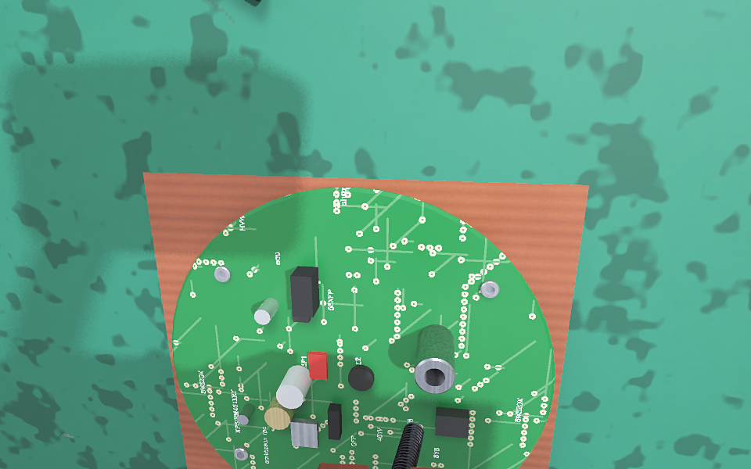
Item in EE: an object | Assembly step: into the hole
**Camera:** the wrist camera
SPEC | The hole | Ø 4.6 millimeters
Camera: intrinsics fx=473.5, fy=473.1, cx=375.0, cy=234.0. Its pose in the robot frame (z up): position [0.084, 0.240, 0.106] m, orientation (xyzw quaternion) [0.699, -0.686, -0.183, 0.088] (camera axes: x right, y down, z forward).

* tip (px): [414, 431]
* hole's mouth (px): [434, 377]
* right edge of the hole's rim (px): [445, 378]
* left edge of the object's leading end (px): [403, 429]
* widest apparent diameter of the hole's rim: 21 px
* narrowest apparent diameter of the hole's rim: 18 px
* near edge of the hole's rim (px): [435, 368]
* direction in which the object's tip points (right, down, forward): [0.25, -0.25, 0.93]
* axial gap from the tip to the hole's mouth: 17.2 mm
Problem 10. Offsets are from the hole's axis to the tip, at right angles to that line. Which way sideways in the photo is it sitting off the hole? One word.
left
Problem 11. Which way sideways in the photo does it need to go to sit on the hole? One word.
right
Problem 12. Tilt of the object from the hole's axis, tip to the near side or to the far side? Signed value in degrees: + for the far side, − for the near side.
2
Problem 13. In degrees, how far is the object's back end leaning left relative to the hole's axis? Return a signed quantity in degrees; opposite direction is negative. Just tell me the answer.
7
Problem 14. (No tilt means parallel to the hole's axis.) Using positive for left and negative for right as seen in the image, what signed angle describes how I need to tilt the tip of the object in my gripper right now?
7°
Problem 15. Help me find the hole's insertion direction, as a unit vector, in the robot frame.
[-0.07, 0.00, -1.00]
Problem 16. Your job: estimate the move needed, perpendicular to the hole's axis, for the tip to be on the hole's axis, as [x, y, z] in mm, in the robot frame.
[0.2, -3.5, 0.0]
